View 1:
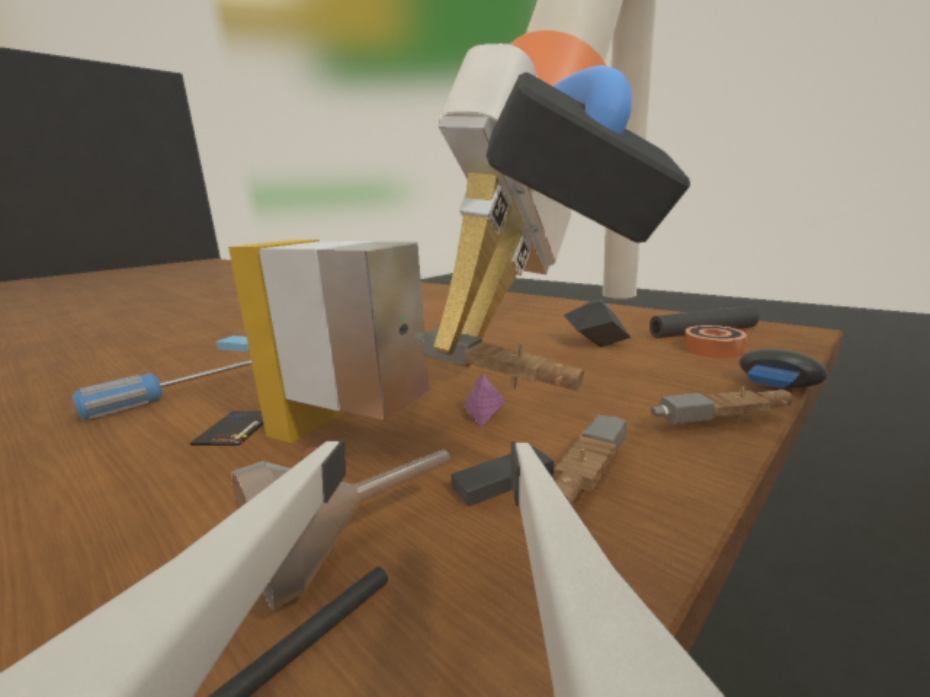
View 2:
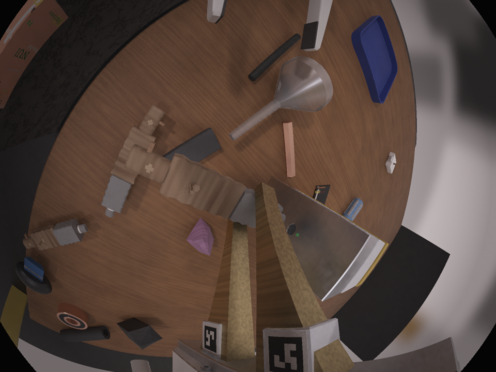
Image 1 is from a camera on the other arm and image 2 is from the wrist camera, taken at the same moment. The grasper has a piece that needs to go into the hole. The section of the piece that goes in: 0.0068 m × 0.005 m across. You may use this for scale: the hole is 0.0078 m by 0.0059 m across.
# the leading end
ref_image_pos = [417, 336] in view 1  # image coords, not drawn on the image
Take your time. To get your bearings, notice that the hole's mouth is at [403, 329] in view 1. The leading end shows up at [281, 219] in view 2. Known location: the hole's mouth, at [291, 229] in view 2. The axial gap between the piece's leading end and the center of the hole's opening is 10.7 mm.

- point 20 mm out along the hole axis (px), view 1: [436, 333]
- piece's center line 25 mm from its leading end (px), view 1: [460, 348]
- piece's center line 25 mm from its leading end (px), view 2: [246, 206]
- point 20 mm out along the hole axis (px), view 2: [270, 223]
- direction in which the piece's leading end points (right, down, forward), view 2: [0.80, 0.39, 0.46]
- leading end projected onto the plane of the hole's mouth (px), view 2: [292, 223]
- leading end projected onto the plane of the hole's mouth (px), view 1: [400, 334]
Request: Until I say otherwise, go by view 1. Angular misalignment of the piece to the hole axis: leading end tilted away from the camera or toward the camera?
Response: toward
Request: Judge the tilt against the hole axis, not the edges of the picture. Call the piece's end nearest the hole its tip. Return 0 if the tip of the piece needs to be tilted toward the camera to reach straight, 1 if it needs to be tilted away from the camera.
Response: 1
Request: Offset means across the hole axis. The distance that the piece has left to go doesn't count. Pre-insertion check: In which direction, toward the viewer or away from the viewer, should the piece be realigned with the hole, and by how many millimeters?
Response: Away from the viewer, 2.7 mm
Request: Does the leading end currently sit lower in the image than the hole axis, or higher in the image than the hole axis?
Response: lower
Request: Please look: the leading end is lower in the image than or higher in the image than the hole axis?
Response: lower
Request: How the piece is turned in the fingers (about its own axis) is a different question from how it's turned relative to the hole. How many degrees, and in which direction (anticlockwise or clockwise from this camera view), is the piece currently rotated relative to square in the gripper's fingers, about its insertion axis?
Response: 31°, anticlockwise
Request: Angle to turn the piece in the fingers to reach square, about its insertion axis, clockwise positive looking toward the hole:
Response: +31°
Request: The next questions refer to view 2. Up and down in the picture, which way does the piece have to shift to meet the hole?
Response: Down
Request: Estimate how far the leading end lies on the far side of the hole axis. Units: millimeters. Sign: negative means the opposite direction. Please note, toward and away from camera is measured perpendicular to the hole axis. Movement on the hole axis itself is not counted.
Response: 0.7
